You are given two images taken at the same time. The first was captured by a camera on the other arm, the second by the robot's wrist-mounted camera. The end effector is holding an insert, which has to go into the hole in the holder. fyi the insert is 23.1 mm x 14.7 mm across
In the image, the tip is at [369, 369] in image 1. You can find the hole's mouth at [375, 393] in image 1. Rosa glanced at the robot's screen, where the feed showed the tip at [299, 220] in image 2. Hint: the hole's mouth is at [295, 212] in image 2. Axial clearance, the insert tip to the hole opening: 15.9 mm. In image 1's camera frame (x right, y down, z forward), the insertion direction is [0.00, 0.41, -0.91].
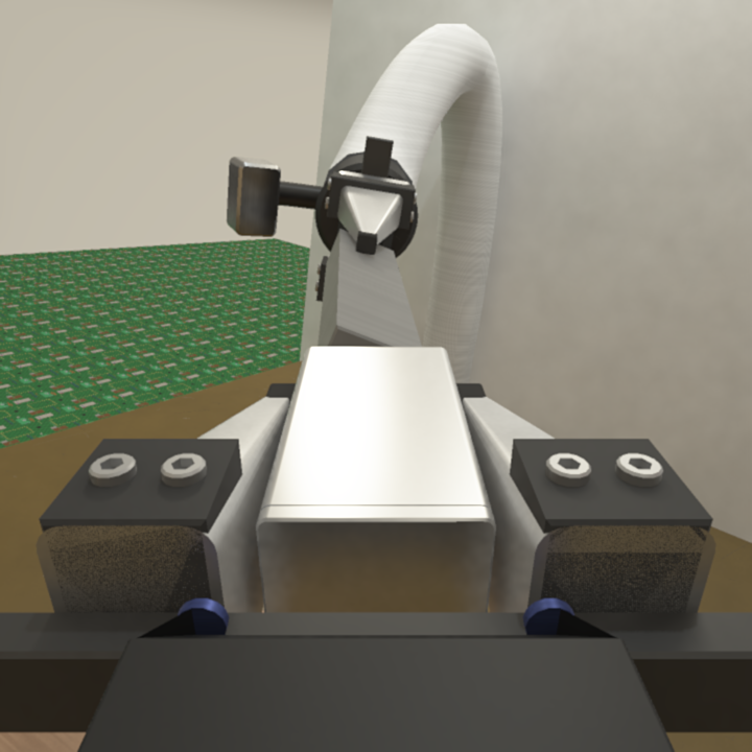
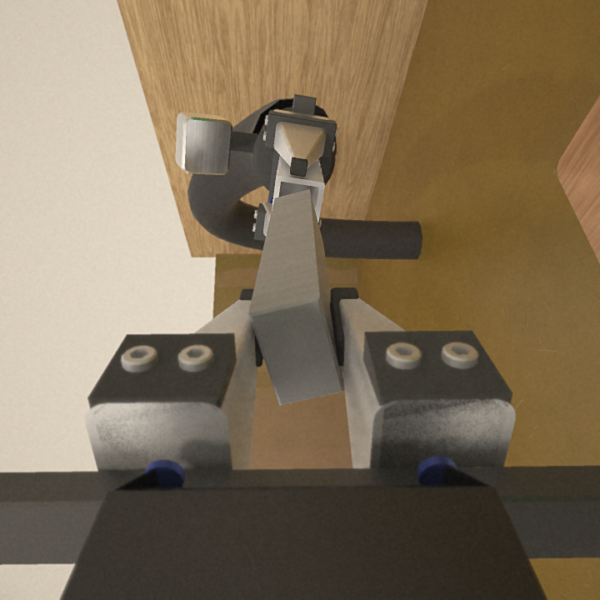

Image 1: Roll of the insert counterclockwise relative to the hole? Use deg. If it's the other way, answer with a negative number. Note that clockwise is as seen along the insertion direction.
23.3
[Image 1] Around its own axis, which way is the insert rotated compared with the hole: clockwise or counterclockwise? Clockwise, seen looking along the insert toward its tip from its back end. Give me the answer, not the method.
Counterclockwise
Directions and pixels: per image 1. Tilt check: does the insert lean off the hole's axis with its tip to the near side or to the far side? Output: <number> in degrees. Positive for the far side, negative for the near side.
0.7
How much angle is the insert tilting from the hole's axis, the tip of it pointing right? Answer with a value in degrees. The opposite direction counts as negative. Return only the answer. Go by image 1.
2.6
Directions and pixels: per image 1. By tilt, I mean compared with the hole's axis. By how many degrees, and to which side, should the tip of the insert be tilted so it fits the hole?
2.6° to the left
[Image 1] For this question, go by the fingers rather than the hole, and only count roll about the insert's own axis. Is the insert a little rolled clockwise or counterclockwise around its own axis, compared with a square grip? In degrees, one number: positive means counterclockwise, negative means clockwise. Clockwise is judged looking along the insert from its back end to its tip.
14.1
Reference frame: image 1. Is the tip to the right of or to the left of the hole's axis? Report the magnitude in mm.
Left, 1.5 mm
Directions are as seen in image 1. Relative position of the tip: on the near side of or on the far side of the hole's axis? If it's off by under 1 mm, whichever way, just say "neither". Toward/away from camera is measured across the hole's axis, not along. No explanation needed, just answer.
Far side
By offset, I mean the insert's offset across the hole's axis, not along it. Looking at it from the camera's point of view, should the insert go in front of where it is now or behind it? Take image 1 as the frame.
front
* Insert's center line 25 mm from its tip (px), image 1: [366, 332]
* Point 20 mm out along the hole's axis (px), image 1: [375, 357]
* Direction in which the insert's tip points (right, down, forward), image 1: [0.05, 0.43, -0.90]
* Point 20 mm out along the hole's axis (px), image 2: [295, 226]
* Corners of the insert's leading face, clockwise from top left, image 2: [276, 198], [308, 190], [321, 240], [290, 248]
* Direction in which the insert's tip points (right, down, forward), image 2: [0.00, -0.40, 0.91]
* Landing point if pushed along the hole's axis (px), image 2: [299, 209]
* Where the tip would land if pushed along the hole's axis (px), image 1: [369, 398]
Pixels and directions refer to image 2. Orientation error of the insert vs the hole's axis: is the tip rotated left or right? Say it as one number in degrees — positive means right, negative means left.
0.4
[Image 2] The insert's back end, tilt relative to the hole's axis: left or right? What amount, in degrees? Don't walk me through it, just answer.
Left, 0.4 degrees
